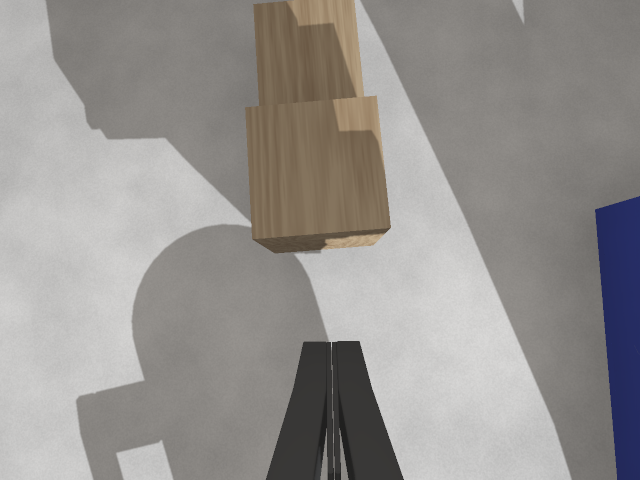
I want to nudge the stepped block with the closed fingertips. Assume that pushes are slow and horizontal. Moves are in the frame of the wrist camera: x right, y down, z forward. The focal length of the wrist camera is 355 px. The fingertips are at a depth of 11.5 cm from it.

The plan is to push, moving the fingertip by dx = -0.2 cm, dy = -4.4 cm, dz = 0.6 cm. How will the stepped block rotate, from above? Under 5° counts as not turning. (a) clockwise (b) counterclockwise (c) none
c

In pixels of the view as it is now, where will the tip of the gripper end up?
(325, 223)
